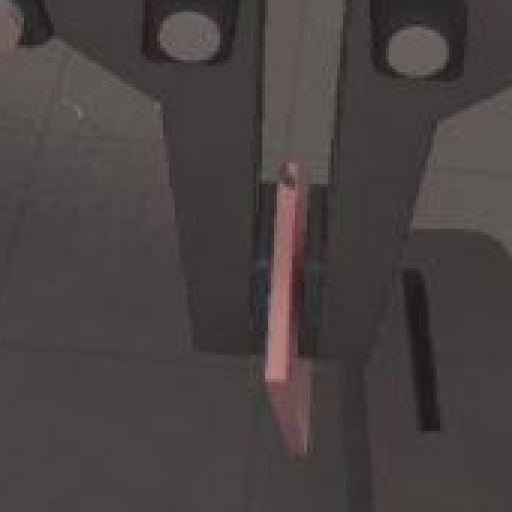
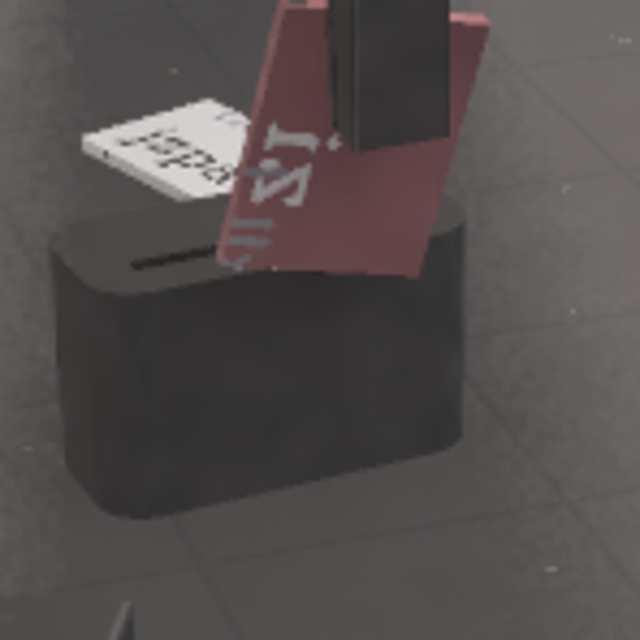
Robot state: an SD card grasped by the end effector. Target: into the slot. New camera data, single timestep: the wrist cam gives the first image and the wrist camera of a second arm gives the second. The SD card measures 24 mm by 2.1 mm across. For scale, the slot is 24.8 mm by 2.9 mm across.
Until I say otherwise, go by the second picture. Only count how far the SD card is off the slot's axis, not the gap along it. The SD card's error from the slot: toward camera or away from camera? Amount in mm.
Toward camera, 13.0 mm.
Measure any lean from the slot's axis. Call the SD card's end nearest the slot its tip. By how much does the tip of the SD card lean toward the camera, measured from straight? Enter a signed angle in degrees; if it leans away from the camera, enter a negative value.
-2°
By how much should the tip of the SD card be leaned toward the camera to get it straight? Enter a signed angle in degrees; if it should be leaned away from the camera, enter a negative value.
2°
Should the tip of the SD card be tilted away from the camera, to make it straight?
No
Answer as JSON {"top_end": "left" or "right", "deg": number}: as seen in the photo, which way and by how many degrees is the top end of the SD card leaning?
{"top_end": "right", "deg": 14}
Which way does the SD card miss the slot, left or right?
right
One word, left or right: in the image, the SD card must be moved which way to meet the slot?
left
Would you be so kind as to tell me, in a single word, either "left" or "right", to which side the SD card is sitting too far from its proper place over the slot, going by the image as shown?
right
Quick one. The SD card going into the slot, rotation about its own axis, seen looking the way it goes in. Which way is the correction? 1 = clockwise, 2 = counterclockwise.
2
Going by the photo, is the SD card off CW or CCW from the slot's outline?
It's off 5° CW.
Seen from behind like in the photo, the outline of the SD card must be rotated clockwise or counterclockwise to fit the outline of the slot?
counterclockwise
